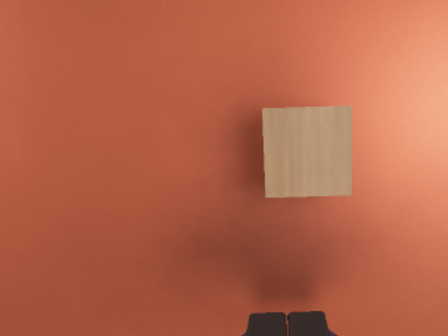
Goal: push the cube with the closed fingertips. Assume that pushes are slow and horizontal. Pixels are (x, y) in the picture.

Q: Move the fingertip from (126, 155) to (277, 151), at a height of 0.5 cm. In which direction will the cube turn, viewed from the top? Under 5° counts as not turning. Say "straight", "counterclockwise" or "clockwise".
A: straight
